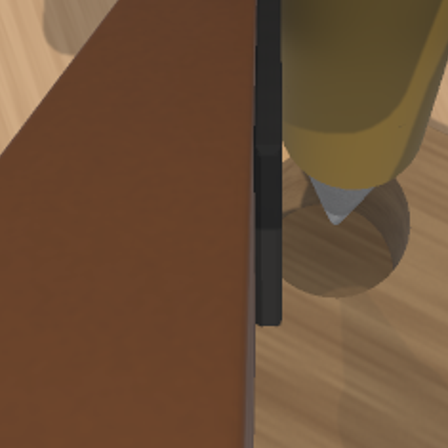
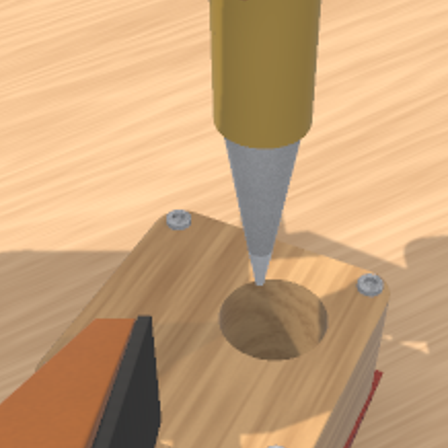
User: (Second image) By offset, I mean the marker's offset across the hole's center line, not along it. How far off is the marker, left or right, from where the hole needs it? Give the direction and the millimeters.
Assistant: 3.4 mm left
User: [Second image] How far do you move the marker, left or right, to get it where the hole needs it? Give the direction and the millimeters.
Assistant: 3.4 mm right
